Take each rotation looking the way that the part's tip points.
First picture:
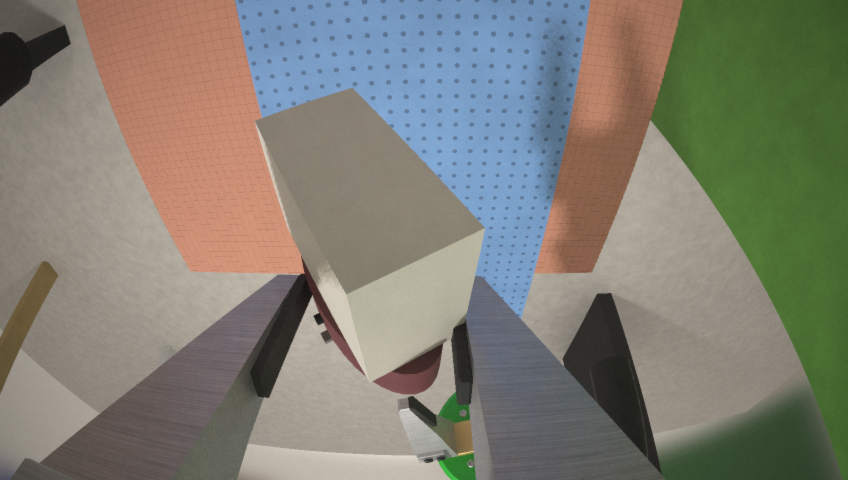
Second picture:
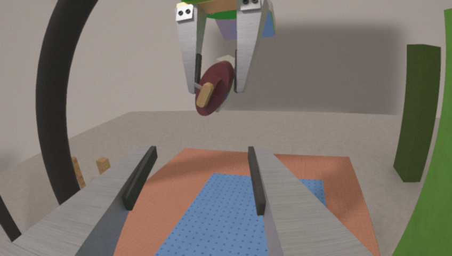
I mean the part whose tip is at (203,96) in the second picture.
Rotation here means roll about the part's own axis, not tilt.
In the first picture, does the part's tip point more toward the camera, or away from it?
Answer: away
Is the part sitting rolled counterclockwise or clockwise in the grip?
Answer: counterclockwise
